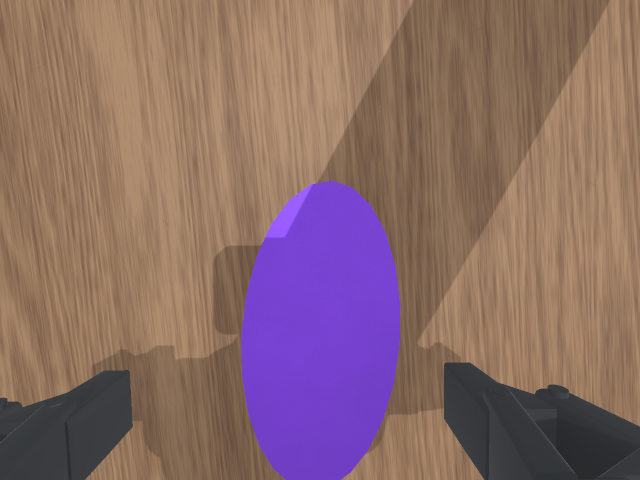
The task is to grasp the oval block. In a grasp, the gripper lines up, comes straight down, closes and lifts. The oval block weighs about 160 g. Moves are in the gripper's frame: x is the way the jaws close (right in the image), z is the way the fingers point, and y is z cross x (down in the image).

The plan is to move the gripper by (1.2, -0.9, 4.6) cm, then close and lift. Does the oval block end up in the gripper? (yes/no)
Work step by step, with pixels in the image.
Open fingertips: (211, 326) and (433, 322)
Their height above the table: 0.5 cm
Way in: clear.
The fingers overlap it by 2.4 cm from their tips.
Width at the pads: 6.1 cm
Once gripped, the pads press on it head-on.
Weight: about 160 g
Center of mass: (320, 327), 0.2 cm horizontally from the middle of where it's gripped
The pads can hold that.
Answer: yes
